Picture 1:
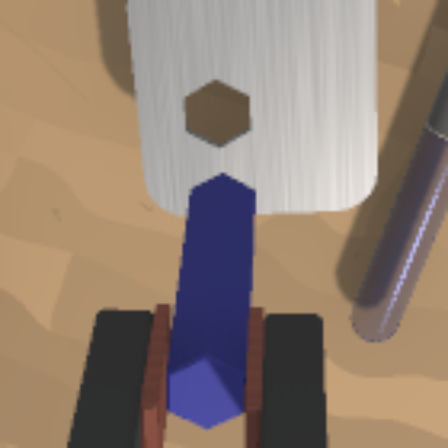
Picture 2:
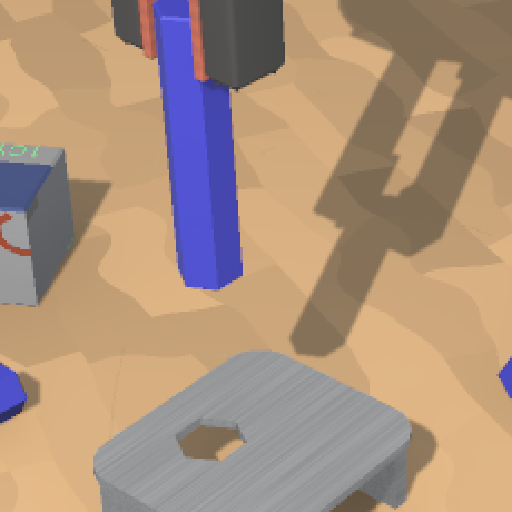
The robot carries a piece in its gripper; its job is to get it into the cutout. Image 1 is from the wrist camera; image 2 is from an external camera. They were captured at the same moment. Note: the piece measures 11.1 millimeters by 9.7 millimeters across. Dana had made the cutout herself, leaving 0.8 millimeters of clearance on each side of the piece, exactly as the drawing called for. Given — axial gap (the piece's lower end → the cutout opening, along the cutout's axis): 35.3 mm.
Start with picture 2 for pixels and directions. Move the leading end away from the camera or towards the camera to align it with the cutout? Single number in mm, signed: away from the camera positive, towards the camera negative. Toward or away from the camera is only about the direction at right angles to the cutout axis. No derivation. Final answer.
1
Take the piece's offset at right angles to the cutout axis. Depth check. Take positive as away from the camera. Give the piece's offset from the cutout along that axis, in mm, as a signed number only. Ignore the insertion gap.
-1
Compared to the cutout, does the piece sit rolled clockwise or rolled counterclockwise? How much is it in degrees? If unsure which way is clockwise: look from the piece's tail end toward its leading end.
4° clockwise
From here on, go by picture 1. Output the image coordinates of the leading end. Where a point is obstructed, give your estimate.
(223, 204)
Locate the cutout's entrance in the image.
(217, 114)
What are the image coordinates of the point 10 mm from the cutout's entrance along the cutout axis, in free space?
(214, 138)
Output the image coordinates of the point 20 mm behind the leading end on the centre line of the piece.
(217, 272)
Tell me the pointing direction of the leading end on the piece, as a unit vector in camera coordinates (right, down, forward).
[0.01, -0.50, 0.87]
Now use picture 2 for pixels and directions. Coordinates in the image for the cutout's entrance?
(210, 438)
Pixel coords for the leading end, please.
(210, 273)
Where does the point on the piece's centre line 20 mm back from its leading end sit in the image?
(201, 168)
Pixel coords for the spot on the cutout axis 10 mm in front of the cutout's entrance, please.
(207, 393)
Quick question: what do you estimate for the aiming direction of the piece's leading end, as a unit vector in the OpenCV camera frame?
[0.04, 0.84, 0.55]
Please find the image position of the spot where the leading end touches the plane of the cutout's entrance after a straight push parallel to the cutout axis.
(222, 443)
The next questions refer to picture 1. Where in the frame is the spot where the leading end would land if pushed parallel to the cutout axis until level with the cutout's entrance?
(231, 111)
